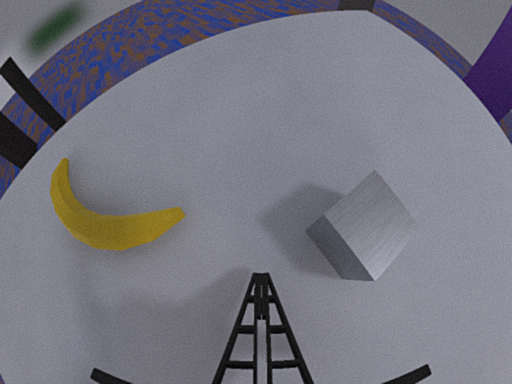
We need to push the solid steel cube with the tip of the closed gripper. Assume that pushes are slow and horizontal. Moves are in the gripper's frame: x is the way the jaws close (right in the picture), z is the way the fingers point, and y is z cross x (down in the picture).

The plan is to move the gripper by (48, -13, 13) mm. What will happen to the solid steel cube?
It slides along with almost no turn.

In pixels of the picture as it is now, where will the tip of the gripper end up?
(338, 241)

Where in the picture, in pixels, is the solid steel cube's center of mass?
(359, 229)

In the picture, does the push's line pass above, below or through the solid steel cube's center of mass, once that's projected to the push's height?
Through it
